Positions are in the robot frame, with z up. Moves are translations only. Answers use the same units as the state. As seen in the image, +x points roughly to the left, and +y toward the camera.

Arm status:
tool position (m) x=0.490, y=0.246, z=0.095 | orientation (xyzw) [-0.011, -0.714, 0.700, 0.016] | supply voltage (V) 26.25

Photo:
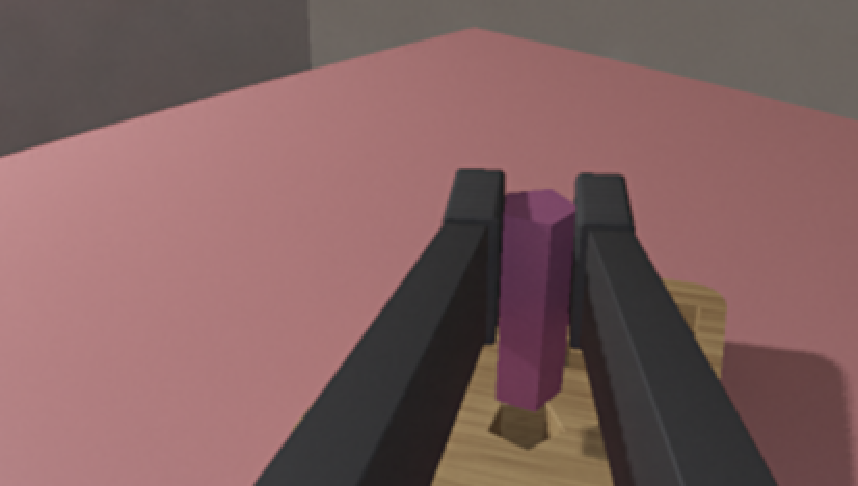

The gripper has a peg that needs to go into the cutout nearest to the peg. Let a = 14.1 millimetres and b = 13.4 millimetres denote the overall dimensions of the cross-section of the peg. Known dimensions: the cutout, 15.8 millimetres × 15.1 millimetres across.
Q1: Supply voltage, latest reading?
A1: 26.25 V
